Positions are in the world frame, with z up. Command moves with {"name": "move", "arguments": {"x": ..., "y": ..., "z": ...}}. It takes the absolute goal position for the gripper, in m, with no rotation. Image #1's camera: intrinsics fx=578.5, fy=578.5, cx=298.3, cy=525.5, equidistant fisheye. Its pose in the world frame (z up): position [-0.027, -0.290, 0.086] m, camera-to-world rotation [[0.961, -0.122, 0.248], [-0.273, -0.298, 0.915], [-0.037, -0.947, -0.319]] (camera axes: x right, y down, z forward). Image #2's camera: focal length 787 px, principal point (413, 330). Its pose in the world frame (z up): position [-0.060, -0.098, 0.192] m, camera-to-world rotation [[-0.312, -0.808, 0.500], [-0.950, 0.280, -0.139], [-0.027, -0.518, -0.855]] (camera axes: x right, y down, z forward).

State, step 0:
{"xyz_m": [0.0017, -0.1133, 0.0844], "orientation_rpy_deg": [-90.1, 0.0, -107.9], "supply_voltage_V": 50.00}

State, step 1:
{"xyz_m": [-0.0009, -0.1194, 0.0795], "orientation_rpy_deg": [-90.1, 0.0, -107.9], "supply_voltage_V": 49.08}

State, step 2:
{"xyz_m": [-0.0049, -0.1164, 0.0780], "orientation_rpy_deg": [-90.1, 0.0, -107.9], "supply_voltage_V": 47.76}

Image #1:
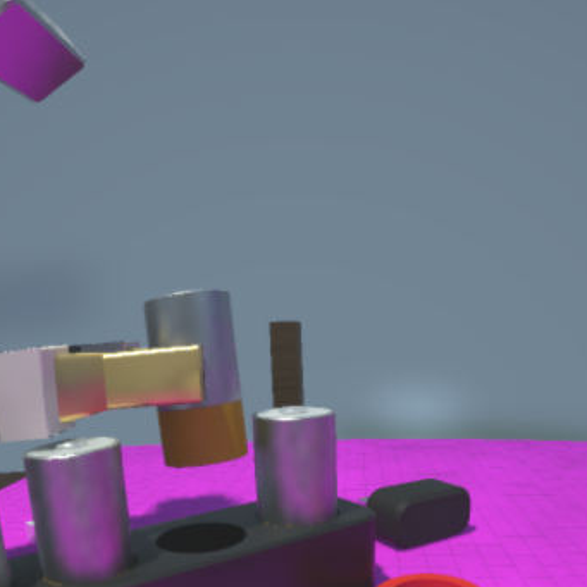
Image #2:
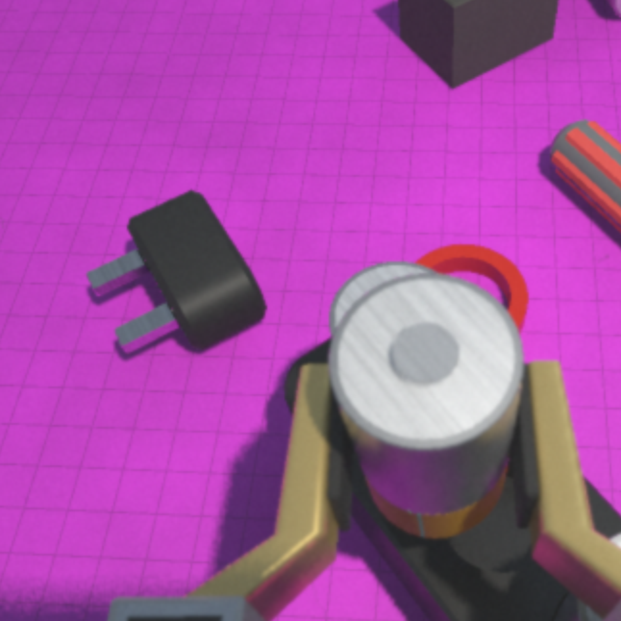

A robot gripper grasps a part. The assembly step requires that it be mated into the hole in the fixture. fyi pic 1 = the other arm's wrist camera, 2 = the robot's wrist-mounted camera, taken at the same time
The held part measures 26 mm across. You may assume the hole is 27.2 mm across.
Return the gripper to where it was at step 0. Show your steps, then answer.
Now at [-0.0049, -0.1164, 0.0780]
Move by [0.0066, 0.0031, 0.0064]
x: -0.0049 + 0.0066 = 0.0017
y: -0.1164 + 0.0031 = -0.1133
z: 0.0780 + 0.0064 = 0.0844
Answer: {"name": "move", "arguments": {"x": 0.0017, "y": -0.1133, "z": 0.0844}}
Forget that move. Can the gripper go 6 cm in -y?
{"name": "move", "arguments": {"x": -0.0049, "y": -0.1764, "z": 0.0780}}
